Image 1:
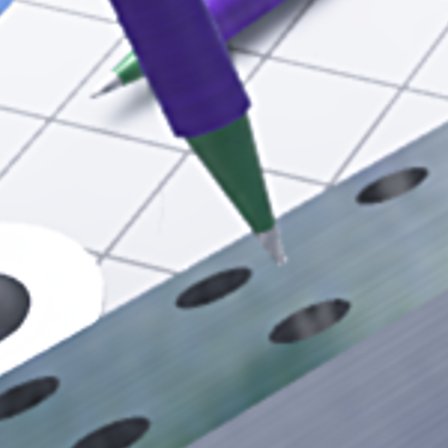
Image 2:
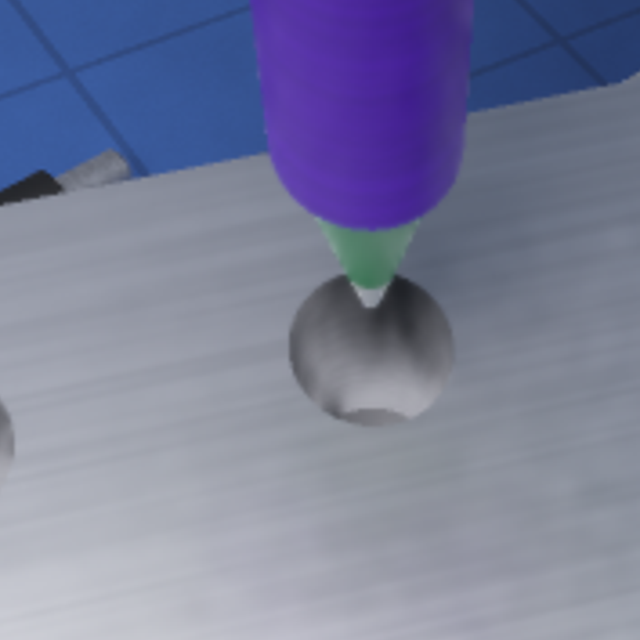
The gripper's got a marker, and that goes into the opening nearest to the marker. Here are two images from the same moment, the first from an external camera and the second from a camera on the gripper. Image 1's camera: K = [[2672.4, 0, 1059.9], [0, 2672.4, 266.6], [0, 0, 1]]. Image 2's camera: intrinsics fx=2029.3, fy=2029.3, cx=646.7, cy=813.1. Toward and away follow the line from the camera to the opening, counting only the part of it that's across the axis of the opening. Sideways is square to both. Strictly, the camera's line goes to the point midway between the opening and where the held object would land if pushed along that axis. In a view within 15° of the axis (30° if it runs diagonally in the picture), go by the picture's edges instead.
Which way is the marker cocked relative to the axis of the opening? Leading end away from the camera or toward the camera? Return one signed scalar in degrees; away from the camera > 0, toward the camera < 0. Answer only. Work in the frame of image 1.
0
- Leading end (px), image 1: (281, 263)
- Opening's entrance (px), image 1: (309, 321)
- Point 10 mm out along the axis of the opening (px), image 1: (284, 269)
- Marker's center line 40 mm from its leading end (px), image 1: (177, 45)
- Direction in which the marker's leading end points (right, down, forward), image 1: [0.29, 0.86, 0.42]
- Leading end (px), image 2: (371, 300)
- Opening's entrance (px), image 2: (371, 347)
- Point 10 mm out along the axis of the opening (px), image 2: (370, 300)
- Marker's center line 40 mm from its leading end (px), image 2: (363, 34)
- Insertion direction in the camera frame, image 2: [-0.12, 0.16, 0.98]
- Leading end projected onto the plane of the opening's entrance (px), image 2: (372, 352)
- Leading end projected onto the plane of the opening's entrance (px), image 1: (309, 320)
